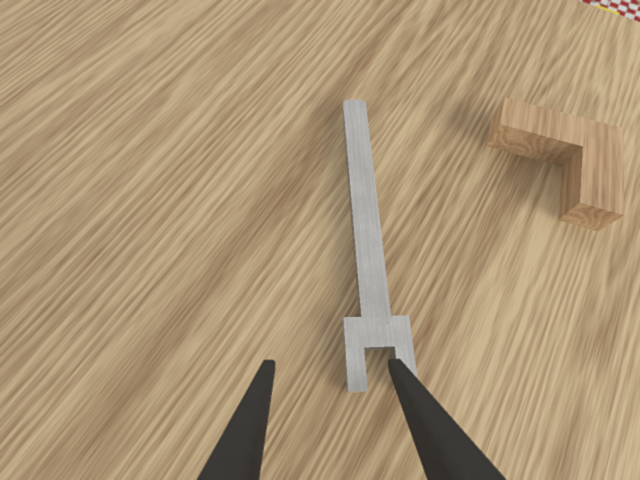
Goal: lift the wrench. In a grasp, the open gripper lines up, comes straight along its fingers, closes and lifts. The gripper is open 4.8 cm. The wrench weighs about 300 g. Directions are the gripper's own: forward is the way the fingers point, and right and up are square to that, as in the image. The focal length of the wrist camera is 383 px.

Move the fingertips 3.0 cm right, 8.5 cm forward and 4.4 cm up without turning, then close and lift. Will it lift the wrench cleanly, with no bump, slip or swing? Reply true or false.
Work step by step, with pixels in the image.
Open fingertips: [334, 232] and [410, 232]
Their height above the table: 0.8 cm
Way in: clear.
The fingers overlap it by 0.4 cm from their tips.
Width at the pads: 1.6 cm
Once gripped, the pads press on it head-on.
Weight: about 300 g
Center of mass: [366, 235]
The pads can hold that.
Answer: true

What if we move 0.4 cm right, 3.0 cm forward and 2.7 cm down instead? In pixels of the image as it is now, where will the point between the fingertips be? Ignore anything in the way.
[335, 383]

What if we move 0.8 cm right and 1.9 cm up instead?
[352, 321]

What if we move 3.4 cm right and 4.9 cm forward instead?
[387, 320]

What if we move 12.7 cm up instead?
[335, 46]

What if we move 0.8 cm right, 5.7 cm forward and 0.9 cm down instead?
[339, 330]

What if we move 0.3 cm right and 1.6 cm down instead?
[339, 397]

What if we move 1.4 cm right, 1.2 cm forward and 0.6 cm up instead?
[361, 338]

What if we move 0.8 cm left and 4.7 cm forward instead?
[312, 322]
